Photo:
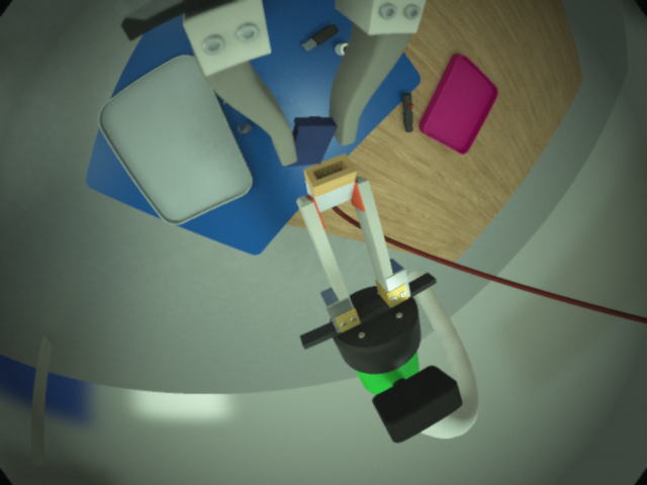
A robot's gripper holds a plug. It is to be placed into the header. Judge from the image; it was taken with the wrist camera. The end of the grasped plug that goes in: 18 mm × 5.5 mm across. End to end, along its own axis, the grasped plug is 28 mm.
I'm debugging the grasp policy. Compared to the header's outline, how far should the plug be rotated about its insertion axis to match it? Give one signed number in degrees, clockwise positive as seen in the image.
-5°
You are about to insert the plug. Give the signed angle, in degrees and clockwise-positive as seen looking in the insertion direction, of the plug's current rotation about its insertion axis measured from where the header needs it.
+5°
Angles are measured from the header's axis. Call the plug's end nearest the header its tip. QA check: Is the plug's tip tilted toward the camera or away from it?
The tip is tilted 6° toward the camera.
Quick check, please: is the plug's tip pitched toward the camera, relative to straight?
Yes
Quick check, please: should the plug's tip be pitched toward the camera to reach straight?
No
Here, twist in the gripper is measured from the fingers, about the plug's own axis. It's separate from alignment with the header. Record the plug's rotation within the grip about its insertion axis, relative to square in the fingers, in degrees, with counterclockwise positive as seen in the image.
-3°
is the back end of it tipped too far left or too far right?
right
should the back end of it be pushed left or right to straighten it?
left
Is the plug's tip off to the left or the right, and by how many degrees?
The left, 18°
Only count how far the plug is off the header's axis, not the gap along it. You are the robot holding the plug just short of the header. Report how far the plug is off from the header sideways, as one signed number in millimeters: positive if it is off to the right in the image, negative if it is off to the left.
-14 mm
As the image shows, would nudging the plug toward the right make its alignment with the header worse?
No
